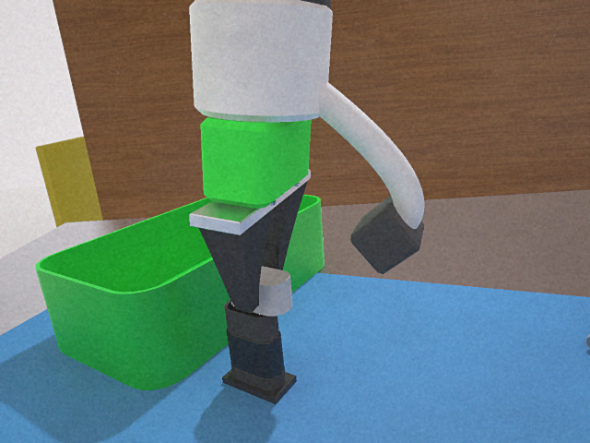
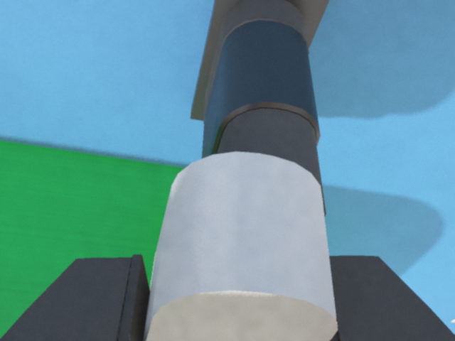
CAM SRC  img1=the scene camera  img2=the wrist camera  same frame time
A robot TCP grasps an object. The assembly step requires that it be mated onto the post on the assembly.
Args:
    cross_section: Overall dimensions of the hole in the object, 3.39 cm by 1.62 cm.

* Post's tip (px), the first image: (249, 307)
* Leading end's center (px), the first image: (261, 303)
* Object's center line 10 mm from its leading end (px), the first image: (259, 287)
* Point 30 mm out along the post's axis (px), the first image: (243, 259)
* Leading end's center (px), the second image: (229, 233)
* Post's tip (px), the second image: (255, 246)
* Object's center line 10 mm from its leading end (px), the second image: (227, 294)
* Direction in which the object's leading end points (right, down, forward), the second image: [0.03, -0.77, 0.64]
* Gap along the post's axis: 0.8 mm
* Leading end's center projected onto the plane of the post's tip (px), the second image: (229, 228)
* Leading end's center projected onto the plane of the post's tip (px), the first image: (261, 304)

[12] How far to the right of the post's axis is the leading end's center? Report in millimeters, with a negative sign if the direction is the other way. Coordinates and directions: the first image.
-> +6.8

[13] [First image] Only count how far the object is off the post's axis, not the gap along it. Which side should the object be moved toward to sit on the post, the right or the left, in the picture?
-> left

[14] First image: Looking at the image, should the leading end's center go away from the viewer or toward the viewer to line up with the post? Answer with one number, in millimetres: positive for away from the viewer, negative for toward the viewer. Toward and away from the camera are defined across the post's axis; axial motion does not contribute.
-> -1.2

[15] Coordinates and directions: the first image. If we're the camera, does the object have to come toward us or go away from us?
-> toward us

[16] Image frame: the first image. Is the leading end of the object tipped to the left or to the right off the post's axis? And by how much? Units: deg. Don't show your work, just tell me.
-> Left, 1°

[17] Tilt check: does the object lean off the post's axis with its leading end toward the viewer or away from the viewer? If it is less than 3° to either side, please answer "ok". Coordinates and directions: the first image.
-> ok

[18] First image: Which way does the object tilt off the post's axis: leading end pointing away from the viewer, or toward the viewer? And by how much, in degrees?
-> Toward, 1°

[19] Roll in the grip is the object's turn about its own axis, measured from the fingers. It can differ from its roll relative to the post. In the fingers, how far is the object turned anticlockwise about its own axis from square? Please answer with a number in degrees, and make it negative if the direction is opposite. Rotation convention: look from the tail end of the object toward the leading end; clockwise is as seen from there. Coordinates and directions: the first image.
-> -14
